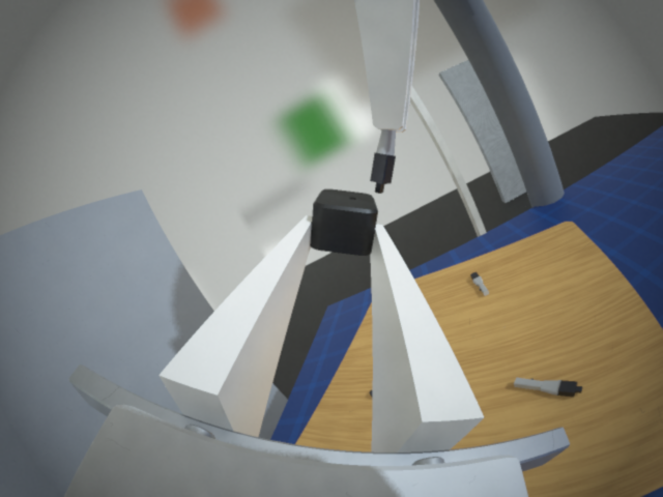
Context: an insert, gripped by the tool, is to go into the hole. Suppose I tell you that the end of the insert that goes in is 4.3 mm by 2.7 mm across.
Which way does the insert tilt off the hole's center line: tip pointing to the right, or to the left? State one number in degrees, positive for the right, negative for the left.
-1.5
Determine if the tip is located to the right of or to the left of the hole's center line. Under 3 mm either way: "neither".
Right
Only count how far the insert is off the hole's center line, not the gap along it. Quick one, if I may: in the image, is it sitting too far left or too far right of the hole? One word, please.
right
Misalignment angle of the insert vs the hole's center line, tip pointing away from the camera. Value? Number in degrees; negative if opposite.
-1.1
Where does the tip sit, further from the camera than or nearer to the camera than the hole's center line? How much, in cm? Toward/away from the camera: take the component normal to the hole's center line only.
Unclear from this view: probably between 0.9 cm nearer and 0.1 cm further. I'd look again from closer, or from another side.
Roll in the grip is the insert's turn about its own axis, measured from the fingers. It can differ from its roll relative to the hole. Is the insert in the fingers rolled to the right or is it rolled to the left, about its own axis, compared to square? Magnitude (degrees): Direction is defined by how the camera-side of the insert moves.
Unclear from this view: somewhere between 61.0° left and 7.0° left. I'd look again from closer, or from another side.
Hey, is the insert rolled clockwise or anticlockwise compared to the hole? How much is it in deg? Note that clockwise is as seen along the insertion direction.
Can't tell exactly from this view: somewhere between 57.0° clockwise and 3.0° clockwise. I'd look again from closer, or from another side.
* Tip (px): (378, 192)
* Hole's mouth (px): (352, 198)
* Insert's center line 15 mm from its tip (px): (384, 162)
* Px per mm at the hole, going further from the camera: 0.4
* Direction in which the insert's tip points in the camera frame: [-0.13, 0.91, 0.38]
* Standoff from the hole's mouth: 0.5 cm
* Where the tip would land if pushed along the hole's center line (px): (377, 202)
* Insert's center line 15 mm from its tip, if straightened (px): (383, 162)
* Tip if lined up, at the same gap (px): (353, 188)
